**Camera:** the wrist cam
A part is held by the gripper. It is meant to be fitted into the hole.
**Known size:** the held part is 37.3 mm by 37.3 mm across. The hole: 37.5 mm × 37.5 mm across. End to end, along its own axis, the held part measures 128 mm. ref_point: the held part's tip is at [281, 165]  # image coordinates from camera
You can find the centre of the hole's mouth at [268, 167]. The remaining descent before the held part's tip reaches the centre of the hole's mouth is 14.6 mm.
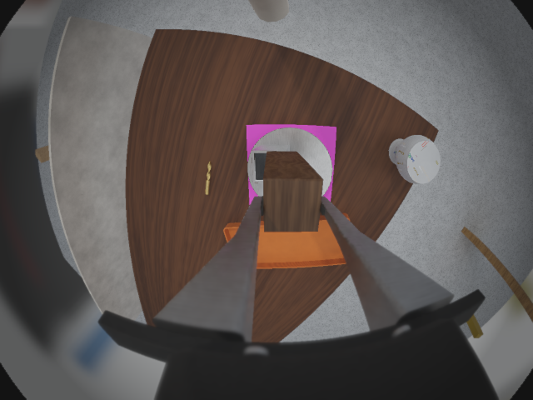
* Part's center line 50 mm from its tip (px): [284, 176]
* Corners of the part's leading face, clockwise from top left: [267, 151], [296, 152], [295, 179], [267, 179]
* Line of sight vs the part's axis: 12.3°
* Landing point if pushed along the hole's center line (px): [283, 163]
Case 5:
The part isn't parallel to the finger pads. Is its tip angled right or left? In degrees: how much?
0.0°
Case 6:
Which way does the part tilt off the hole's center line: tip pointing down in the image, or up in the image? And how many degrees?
Down, 1.3°
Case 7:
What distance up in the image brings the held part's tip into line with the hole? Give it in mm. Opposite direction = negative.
-6
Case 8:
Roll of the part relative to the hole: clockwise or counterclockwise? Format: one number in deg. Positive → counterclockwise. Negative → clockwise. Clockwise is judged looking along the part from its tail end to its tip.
-0.2
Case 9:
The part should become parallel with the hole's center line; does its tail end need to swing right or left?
Left
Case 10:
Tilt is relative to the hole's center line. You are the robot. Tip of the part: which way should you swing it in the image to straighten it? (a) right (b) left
a
